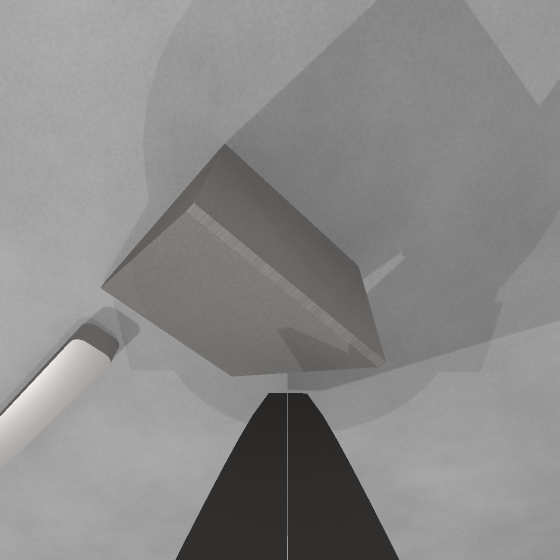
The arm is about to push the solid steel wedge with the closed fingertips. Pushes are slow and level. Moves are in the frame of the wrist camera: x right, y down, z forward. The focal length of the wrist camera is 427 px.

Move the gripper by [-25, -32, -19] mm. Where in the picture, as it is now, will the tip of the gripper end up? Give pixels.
[200, 307]

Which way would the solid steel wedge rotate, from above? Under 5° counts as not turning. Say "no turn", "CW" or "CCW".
CW

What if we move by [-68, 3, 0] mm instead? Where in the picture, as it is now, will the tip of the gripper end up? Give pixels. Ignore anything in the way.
[81, 411]
